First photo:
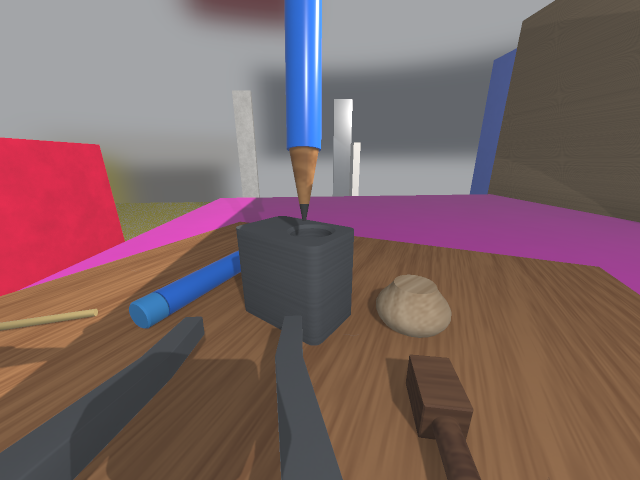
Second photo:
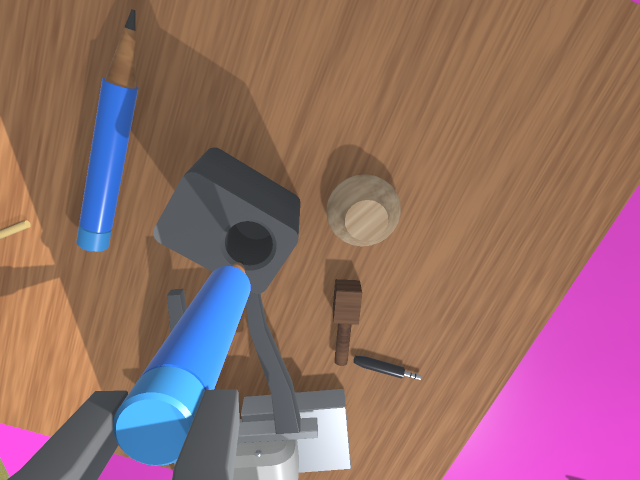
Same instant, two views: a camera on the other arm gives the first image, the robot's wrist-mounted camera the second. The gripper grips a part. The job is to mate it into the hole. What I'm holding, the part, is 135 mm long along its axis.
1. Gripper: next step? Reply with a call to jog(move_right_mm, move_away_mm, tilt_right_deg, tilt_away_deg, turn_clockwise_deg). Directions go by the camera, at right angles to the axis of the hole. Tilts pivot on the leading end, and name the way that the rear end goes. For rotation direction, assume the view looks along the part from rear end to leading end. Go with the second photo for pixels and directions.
jog(0.8, -6.8, 3, 9, 0)

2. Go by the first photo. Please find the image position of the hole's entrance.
(311, 230)

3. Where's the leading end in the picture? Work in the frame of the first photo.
(304, 221)

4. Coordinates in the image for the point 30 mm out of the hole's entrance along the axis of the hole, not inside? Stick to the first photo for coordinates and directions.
(310, 176)

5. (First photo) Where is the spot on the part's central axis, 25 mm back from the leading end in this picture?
(304, 173)

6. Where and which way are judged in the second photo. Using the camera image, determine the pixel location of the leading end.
(241, 262)

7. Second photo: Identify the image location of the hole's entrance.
(248, 245)

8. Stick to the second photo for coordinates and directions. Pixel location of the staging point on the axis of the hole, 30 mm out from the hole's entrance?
(240, 271)

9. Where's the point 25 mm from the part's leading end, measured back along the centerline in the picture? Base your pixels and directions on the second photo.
(233, 278)

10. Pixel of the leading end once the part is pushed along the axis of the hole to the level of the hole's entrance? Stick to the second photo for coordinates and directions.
(243, 256)

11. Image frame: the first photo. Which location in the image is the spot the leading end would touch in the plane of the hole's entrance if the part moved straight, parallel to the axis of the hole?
(304, 233)

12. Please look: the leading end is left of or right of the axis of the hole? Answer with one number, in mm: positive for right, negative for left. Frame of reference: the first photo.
-4

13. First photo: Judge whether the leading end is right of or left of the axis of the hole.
Left
